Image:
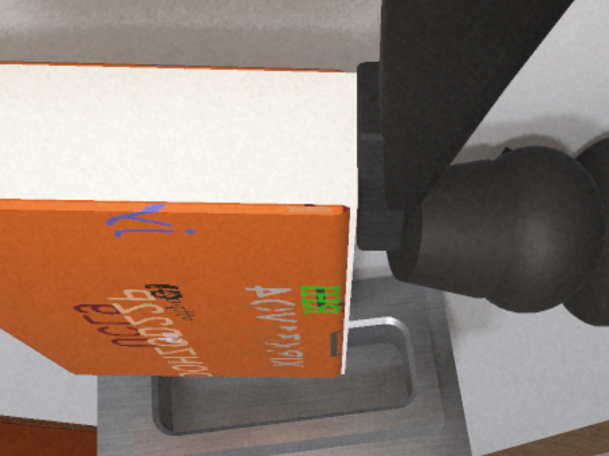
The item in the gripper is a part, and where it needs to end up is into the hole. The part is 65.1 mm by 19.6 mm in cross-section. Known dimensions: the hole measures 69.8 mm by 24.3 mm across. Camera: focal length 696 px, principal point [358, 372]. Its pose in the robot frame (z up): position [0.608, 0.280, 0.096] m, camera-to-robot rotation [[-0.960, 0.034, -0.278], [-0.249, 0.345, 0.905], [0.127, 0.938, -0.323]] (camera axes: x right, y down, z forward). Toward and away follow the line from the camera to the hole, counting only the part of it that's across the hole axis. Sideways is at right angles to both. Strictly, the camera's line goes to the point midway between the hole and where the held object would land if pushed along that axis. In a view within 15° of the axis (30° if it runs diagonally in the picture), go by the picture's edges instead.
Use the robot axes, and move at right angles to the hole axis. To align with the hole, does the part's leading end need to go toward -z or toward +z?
+z
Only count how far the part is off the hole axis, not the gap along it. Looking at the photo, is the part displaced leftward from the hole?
Yes
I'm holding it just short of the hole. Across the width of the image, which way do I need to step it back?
To the right.
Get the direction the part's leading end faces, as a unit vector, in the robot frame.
[-0.23, 0.97, -0.10]
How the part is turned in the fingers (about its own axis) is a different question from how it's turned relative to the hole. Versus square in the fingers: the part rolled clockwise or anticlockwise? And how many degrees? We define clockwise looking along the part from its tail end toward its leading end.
0.1° clockwise
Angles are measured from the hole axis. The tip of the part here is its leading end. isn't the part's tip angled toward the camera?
no
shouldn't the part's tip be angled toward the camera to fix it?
yes
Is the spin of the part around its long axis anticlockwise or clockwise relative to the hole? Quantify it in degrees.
7.3° clockwise
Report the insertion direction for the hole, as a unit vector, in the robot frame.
[-0.25, 0.97, 0.00]
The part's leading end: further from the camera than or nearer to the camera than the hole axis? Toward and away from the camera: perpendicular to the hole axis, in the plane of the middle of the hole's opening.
Further
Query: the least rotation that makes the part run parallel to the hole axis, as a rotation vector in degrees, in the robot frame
[6, 2, 1]
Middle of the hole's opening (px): [283, 374]
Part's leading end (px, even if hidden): [208, 337]
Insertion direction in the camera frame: [0.00, 0.33, 0.95]
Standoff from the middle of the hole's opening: 27 mm
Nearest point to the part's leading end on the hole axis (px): [272, 337]
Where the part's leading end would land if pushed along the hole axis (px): [228, 374]
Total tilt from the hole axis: 6.1°
